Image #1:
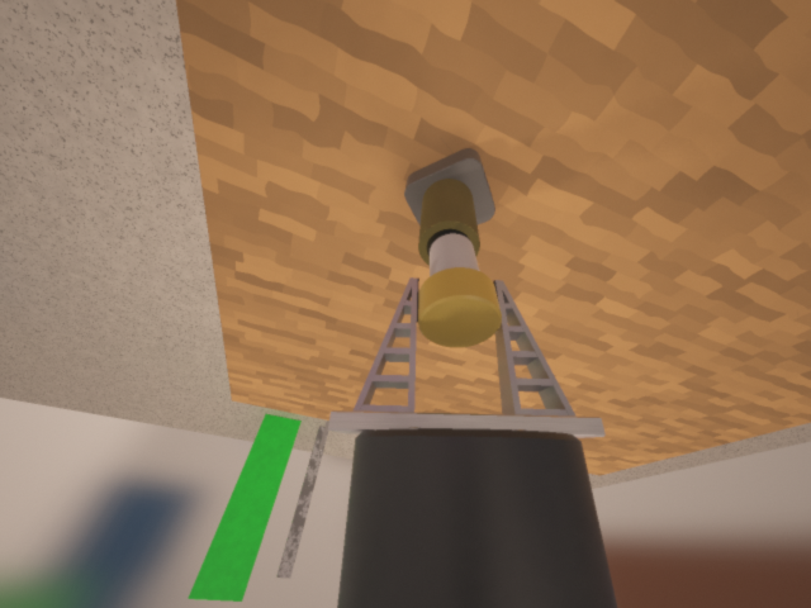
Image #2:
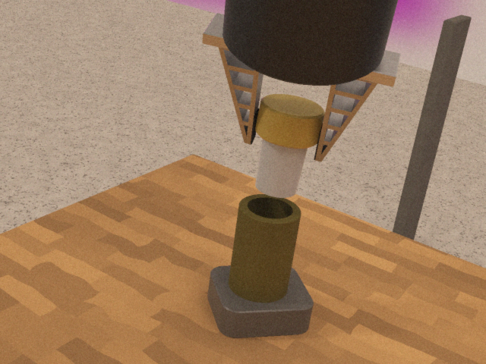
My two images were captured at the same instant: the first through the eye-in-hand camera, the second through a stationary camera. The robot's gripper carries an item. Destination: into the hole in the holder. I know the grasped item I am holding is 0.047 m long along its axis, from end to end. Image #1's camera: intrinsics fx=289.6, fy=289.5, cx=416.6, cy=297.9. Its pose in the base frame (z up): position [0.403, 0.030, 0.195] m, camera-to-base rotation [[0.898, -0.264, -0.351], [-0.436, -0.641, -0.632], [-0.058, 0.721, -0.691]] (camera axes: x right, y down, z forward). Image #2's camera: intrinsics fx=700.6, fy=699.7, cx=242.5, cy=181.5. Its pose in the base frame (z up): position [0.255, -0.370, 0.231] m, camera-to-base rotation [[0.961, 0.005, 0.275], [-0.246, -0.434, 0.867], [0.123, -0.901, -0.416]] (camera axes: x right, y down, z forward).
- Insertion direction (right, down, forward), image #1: [0.06, -0.72, 0.69]
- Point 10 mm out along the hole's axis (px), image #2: (272, 190)
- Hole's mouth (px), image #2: (270, 207)
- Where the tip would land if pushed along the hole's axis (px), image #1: (451, 241)
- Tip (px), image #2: (275, 188)
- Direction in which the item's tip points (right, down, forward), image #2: [-0.17, 0.89, 0.43]
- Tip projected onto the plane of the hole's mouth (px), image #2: (273, 204)
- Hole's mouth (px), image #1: (448, 248)
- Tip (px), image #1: (451, 252)
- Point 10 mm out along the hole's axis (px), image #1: (449, 259)
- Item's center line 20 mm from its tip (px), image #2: (282, 153)
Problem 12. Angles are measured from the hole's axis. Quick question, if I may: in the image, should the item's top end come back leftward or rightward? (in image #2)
It should come back 3° leftward.
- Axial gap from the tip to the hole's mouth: 9.8 mm
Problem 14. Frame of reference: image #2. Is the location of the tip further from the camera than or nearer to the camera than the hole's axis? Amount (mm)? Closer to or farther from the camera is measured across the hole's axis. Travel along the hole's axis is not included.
4.6 mm further
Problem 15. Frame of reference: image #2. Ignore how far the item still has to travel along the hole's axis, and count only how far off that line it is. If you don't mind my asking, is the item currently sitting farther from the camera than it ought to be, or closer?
farther
